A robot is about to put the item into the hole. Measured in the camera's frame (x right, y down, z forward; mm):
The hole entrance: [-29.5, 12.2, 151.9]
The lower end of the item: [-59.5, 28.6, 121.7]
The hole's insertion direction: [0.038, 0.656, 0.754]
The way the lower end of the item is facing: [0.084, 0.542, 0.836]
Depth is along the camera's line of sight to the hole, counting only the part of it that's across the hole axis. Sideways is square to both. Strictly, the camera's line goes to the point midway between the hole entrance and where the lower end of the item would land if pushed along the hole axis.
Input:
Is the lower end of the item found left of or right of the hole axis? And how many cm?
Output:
left, 4.23 cm
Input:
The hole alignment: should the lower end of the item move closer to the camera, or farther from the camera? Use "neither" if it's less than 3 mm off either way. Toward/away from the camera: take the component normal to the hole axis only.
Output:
farther
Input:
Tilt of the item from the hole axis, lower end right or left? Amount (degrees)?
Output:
right, 7°
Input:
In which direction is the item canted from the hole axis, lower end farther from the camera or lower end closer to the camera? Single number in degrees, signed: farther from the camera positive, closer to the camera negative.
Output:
5
